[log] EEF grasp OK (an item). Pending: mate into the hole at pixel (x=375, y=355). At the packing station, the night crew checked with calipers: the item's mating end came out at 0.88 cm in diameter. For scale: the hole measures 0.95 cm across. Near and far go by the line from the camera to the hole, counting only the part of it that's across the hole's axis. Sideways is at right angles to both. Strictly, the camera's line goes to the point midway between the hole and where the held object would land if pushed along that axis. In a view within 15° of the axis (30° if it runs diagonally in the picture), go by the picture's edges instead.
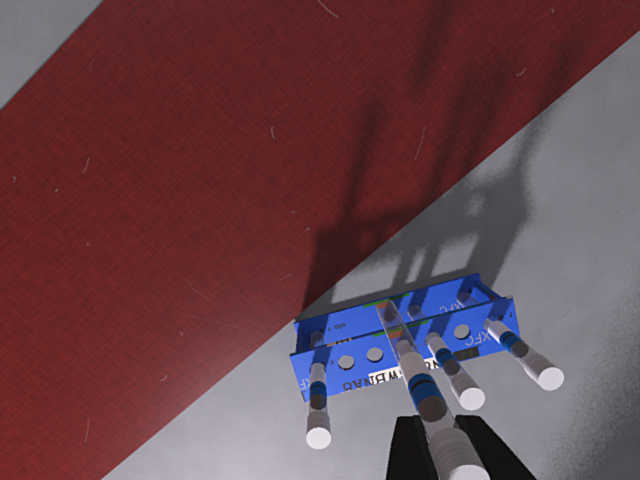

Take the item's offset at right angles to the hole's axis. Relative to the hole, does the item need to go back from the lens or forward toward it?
Back from the lens, 37.0 mm.

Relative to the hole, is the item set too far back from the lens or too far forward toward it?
Too far forward toward the lens, 37.0 mm.

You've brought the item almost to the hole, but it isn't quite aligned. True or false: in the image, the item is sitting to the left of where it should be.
False

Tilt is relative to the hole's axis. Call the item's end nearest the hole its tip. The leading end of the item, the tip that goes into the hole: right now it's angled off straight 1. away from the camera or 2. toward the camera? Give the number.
2

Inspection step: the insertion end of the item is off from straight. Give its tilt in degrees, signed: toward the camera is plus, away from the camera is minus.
2°

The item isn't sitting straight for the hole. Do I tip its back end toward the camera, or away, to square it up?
Toward
